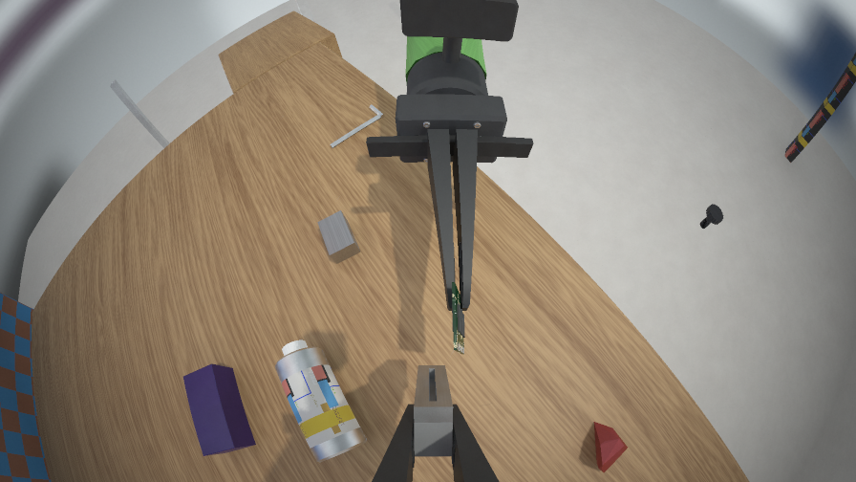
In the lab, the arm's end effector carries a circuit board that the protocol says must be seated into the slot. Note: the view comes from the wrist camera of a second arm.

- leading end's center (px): (459, 352)
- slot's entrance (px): (432, 382)
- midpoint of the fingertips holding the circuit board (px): (458, 309)
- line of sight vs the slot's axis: 71°
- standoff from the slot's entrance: 9.4 mm
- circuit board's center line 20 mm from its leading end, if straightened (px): (460, 316)
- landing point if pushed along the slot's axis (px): (459, 368)
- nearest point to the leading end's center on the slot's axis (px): (432, 364)
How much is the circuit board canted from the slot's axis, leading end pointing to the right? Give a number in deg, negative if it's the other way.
1
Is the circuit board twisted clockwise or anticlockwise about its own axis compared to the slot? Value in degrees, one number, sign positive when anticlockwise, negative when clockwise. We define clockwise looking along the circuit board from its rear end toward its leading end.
-11
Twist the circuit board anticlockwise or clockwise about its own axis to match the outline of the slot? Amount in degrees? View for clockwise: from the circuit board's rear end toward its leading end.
11° anticlockwise
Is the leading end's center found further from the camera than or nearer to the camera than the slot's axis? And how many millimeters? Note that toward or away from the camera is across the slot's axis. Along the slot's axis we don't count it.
23.7 mm further
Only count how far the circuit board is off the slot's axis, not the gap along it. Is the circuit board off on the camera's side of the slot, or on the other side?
the other side
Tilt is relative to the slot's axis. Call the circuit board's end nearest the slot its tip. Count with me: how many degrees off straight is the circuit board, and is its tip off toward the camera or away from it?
17 degrees, toward the camera.
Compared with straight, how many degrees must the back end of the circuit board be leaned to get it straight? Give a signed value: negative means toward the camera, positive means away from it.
-17°
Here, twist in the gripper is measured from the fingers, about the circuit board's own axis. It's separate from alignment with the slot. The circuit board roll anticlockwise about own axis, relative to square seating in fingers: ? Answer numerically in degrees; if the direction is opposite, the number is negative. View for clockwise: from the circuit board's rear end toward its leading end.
-11
